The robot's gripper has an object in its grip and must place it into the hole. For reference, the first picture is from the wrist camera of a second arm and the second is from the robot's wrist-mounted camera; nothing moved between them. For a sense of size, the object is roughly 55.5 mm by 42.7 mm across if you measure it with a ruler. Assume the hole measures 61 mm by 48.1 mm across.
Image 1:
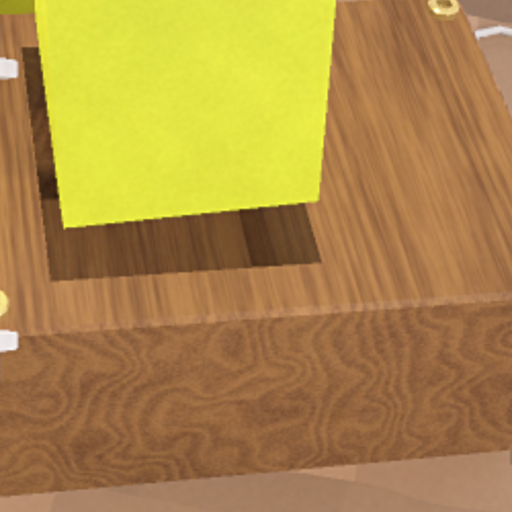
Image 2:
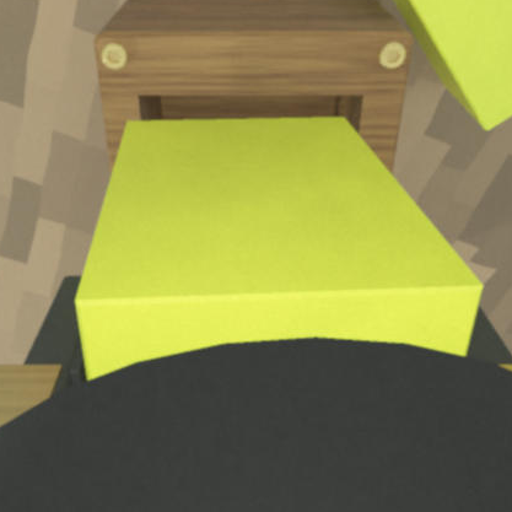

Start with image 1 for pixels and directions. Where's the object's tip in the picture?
[167, 111]
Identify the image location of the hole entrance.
[162, 148]
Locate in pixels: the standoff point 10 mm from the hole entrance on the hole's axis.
[166, 110]
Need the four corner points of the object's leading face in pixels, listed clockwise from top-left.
[40, 33], [252, 13], [313, 201], [66, 227]
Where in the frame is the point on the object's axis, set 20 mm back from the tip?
[166, 20]
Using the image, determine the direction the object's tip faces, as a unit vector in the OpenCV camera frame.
[0.01, 0.73, 0.68]
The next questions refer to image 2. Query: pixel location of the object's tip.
[236, 195]
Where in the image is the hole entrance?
[249, 176]
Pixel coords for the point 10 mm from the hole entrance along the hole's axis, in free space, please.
[249, 191]
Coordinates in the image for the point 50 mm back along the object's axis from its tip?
[254, 294]
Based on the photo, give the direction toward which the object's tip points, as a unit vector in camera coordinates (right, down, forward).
[-0.07, -0.49, 0.87]
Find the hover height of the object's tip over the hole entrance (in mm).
13 mm
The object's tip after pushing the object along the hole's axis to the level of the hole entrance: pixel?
[236, 174]
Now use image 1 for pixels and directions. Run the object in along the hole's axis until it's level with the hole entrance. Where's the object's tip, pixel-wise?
[162, 163]
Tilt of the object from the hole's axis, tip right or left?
right
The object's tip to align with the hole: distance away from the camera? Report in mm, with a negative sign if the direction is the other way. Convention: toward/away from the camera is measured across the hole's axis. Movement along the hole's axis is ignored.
4
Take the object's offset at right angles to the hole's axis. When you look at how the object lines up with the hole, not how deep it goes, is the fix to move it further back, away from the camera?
Yes
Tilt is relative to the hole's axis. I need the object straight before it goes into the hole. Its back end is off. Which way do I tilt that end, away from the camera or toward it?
Toward the camera.
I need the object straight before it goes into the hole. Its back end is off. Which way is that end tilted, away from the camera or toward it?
Away from the camera.
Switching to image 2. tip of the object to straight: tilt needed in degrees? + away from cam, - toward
-4°
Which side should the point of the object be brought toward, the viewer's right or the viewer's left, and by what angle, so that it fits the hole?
The viewer's right, 5°
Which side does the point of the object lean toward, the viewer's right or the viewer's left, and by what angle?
The viewer's left, 5°
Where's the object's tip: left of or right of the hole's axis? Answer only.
left
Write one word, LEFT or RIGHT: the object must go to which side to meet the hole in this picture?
RIGHT
